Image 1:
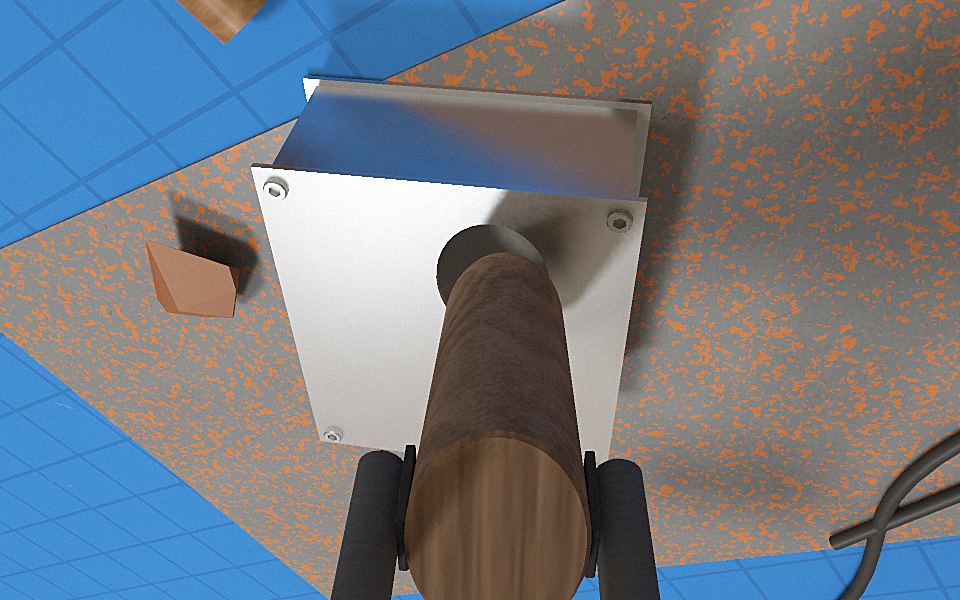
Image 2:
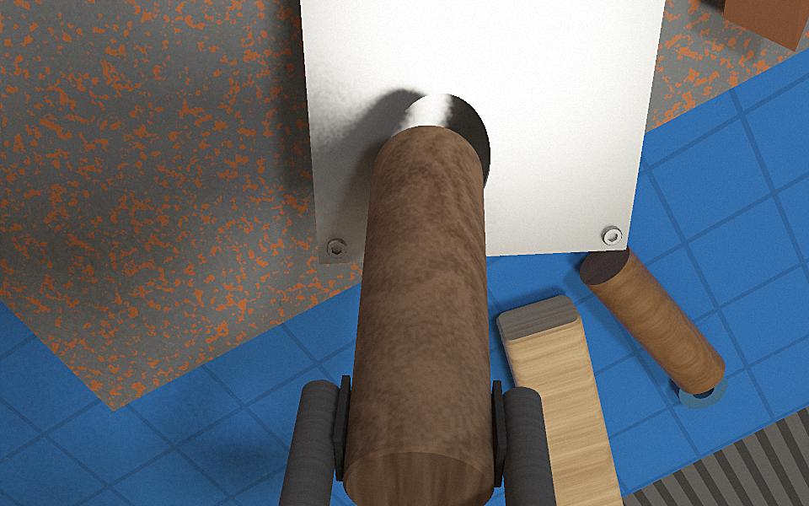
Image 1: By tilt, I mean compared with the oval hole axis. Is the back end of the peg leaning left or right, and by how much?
Right, 4°
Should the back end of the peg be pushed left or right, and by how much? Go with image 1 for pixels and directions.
Left, 4°
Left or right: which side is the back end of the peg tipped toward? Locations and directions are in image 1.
Right
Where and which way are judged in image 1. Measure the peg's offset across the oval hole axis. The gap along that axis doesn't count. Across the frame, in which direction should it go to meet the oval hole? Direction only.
left
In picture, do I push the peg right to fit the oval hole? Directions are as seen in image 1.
No
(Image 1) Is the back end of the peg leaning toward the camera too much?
Yes
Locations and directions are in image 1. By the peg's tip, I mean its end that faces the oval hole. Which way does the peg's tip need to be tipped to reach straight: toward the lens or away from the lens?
Toward the lens, by 24°.
